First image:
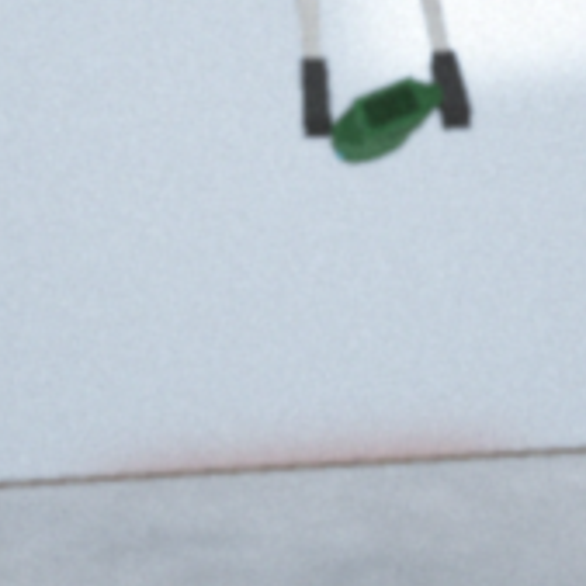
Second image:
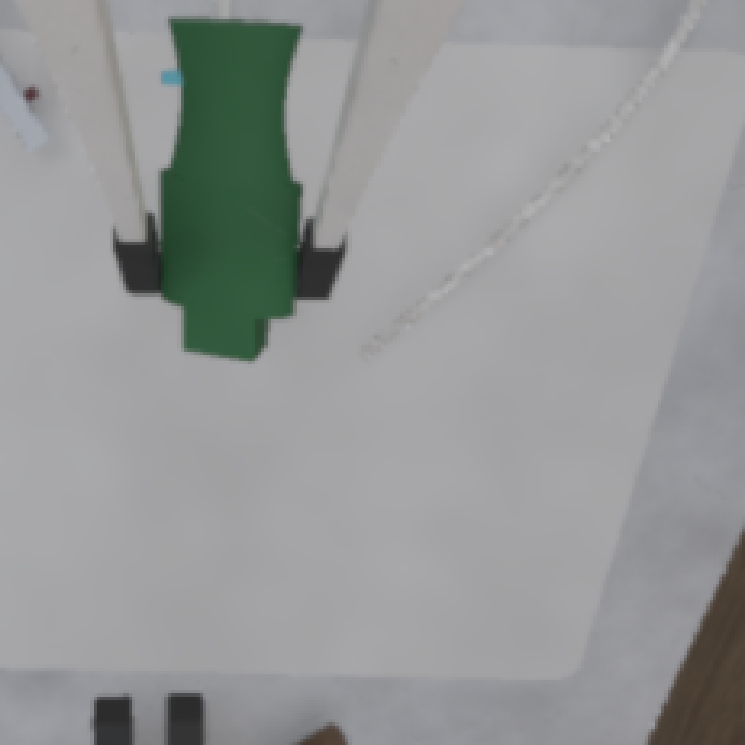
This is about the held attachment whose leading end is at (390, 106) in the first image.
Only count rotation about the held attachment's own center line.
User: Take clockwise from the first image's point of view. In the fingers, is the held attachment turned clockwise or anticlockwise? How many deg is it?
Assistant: 19.1 degrees anticlockwise

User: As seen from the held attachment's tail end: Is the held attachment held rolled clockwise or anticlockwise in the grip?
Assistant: clockwise

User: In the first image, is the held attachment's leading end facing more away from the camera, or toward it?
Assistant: toward

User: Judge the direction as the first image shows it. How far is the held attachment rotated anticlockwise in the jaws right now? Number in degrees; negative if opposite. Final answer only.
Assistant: 19.1

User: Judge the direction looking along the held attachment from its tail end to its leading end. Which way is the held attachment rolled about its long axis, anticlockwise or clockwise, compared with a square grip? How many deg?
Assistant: 19.1 degrees clockwise
